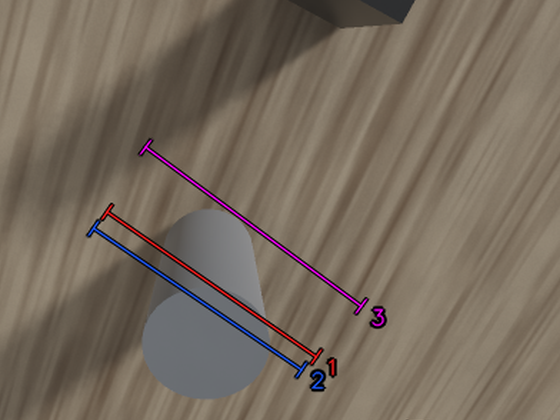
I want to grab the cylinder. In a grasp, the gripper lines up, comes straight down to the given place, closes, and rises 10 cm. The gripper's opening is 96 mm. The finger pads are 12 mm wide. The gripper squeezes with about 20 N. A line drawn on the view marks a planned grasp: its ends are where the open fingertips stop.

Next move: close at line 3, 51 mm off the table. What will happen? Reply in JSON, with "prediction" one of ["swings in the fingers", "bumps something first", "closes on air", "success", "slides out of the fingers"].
{"prediction": "closes on air"}
